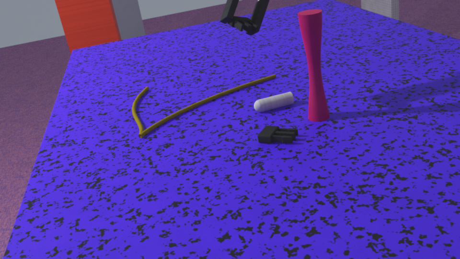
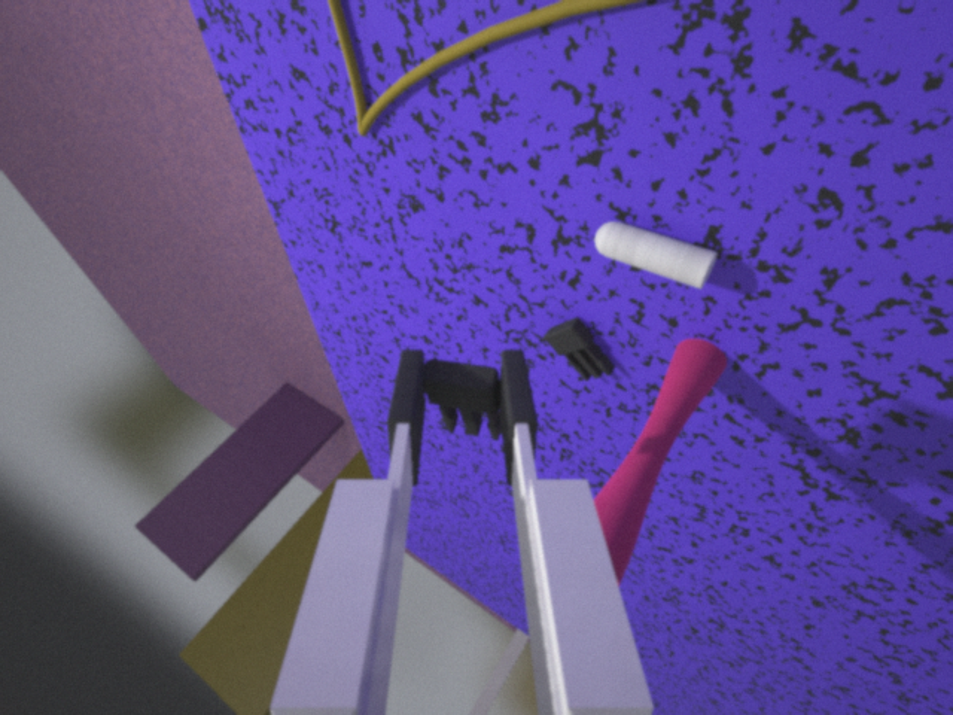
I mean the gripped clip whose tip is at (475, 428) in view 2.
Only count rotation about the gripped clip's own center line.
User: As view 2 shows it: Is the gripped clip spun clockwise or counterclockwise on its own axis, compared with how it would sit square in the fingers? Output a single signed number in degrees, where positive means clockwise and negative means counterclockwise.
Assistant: +16
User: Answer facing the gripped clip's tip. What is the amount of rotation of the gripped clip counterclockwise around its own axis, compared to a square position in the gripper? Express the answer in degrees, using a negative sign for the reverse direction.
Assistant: +16
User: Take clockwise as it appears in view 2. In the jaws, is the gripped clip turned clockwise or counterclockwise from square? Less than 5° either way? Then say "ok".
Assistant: Clockwise
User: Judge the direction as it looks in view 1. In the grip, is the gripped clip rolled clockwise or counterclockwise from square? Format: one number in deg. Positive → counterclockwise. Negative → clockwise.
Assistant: +16
